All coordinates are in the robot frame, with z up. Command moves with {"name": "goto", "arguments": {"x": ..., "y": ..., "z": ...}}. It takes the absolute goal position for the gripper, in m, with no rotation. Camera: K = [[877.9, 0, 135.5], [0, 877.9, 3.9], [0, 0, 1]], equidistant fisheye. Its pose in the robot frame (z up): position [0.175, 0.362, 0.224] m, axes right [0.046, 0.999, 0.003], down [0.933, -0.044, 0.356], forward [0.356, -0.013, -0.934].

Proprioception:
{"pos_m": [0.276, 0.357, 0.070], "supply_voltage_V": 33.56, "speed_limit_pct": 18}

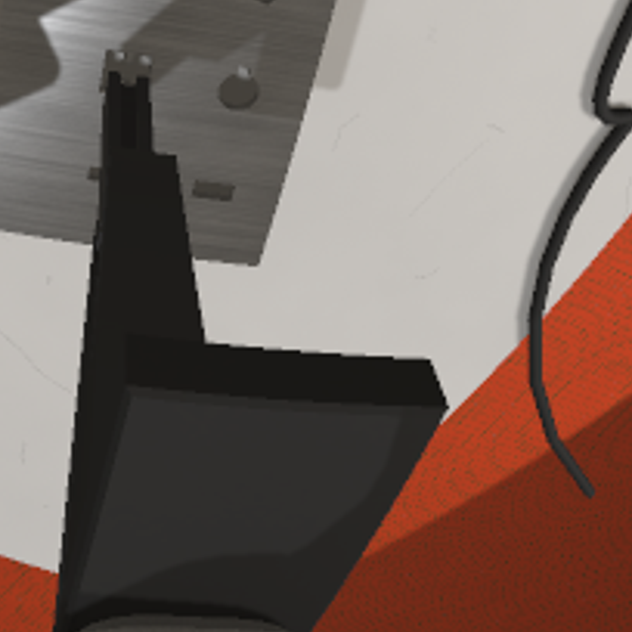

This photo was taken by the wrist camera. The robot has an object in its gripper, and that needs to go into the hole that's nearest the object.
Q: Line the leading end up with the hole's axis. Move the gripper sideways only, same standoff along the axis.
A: {"name": "goto", "arguments": {"x": 0.276, "y": 0.357, "z": 0.070}}
